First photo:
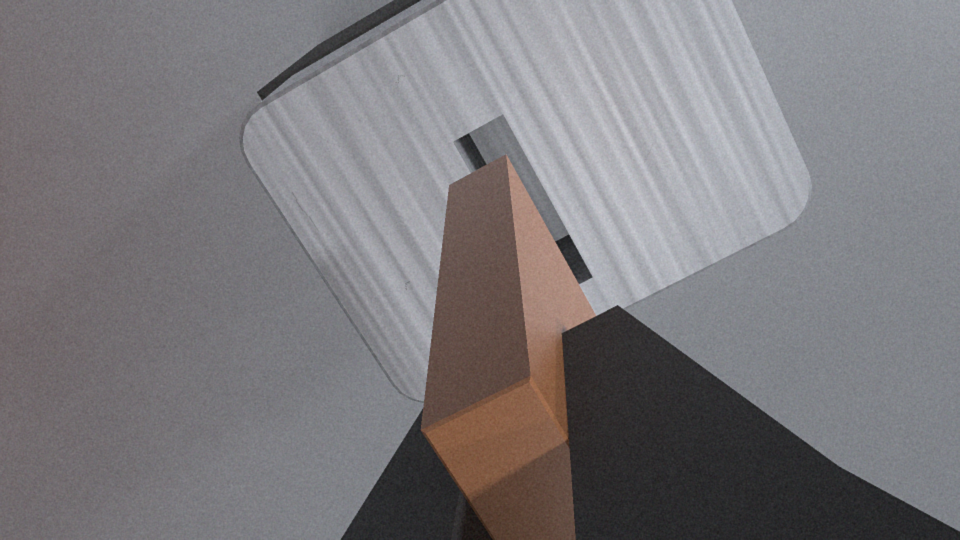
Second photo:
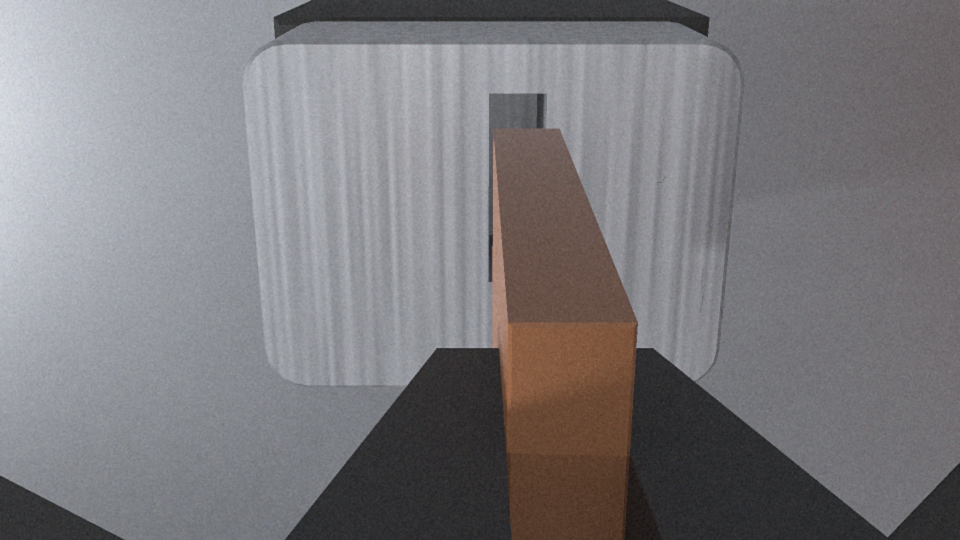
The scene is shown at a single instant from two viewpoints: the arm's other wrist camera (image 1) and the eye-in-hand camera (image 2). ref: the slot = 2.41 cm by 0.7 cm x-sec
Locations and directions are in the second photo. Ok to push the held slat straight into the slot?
Yes. It's lined up and straight, so guide it straight in.

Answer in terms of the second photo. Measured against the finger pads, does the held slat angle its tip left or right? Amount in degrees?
0°
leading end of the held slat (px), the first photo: (532, 264)
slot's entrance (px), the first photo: (524, 211)
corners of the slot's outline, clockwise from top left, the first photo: (452, 141), (503, 114), (592, 277), (544, 301)
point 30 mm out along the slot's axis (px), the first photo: (538, 301)
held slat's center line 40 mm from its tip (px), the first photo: (563, 472)
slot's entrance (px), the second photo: (516, 191)
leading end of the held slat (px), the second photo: (524, 240)
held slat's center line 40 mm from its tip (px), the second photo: (552, 432)
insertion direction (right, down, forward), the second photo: [0.00, -0.34, 0.94]
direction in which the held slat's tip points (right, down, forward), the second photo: [0.00, -0.34, 0.94]
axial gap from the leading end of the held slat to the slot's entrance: 20 mm
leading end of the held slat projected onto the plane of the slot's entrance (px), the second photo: (517, 191)
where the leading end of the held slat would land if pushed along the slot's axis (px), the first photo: (523, 211)
